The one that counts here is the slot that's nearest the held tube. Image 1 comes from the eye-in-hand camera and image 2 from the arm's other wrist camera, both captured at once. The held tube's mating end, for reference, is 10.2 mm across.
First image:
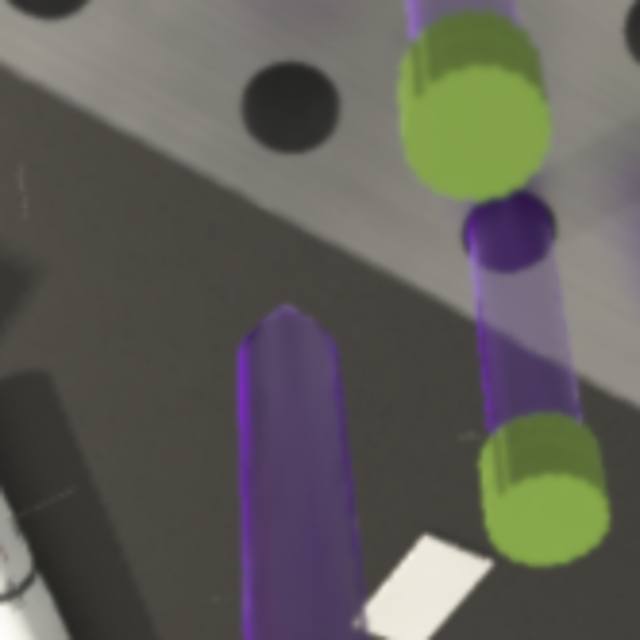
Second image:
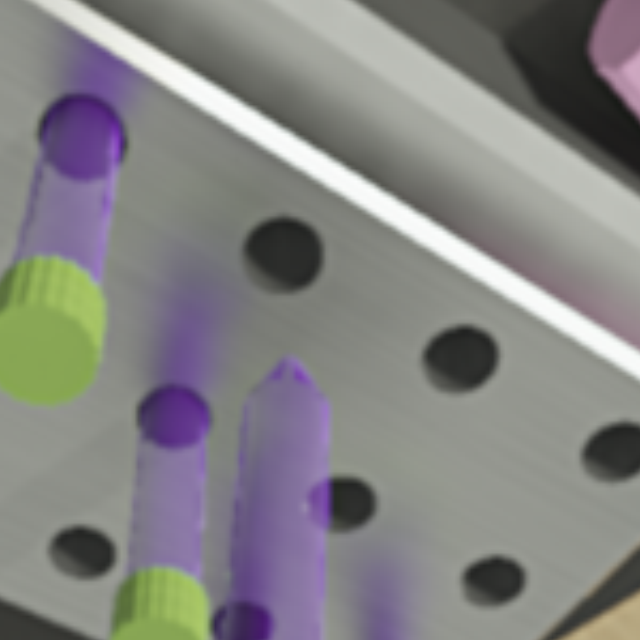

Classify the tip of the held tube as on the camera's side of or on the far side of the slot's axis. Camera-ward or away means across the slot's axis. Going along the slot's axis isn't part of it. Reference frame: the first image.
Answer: Far side

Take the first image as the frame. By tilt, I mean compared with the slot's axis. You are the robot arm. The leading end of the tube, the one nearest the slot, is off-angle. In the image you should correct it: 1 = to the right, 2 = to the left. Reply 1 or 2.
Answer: 1

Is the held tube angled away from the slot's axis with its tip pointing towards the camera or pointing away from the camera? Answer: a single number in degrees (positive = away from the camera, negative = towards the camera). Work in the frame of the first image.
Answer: 6

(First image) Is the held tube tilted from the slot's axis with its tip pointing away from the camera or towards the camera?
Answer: Away

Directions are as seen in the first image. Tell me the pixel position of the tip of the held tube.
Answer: (285, 315)

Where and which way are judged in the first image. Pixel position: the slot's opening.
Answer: (291, 108)

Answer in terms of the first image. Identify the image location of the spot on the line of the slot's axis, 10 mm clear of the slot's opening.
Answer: (290, 153)

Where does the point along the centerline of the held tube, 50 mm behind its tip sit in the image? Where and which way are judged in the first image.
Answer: (305, 614)

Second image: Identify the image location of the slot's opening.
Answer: (283, 256)

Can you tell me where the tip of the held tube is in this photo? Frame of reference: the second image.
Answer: (288, 364)

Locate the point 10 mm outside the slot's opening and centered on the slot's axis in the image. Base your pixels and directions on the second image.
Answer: (283, 292)

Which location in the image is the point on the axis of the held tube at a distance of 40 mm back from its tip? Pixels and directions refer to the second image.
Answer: (275, 601)

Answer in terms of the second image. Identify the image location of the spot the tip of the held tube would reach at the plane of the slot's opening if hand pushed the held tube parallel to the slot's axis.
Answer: (285, 227)

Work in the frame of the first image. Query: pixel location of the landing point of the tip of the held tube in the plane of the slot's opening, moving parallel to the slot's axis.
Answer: (289, 142)
